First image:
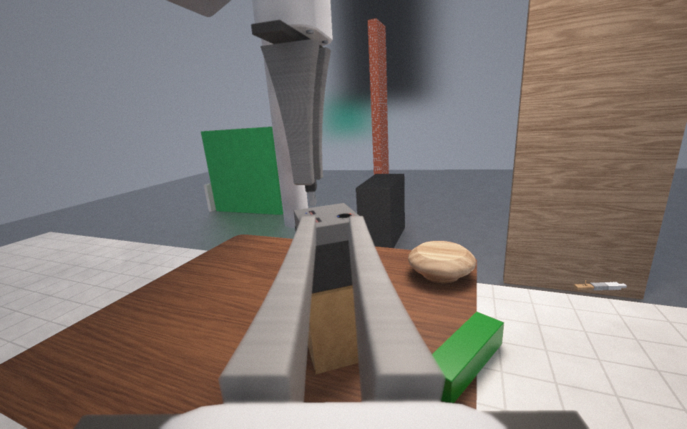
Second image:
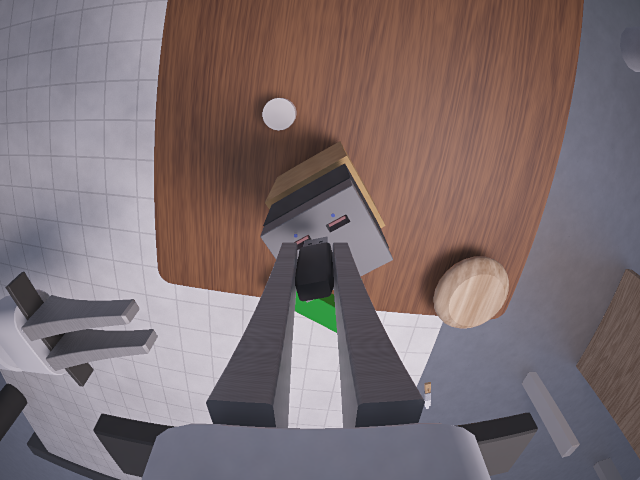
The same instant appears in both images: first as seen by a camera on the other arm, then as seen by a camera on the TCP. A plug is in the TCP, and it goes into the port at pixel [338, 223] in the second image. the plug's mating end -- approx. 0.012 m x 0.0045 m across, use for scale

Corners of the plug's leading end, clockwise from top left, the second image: [304, 240], [327, 236], [329, 244], [306, 248]
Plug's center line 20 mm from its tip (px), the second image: [315, 259]
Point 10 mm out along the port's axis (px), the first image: [311, 201]

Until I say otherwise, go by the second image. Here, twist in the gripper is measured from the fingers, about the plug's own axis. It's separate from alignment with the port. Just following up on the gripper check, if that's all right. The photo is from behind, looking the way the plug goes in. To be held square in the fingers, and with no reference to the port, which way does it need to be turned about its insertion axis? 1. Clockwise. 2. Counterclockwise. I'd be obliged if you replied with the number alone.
1
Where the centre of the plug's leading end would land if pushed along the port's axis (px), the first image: [314, 216]

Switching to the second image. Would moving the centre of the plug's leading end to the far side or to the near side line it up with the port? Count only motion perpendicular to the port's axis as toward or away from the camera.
Near side

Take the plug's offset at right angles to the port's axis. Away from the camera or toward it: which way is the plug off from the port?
away
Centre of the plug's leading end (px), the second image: [316, 242]

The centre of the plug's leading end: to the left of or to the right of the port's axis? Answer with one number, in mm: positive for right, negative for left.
-11.4

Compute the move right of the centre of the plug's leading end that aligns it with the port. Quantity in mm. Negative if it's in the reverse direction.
11.4
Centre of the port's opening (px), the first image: [312, 212]
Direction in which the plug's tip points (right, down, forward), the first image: [0.10, 0.95, 0.31]

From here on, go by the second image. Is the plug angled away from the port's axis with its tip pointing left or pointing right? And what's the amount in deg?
1° right
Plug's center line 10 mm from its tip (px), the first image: [311, 192]
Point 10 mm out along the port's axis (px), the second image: [339, 230]
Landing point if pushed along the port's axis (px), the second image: [316, 233]

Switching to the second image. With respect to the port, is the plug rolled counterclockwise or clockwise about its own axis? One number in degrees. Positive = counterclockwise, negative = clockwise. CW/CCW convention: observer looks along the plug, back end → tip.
-17

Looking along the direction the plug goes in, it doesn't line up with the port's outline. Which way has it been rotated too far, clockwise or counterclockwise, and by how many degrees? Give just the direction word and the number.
clockwise 17
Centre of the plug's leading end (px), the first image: [313, 203]
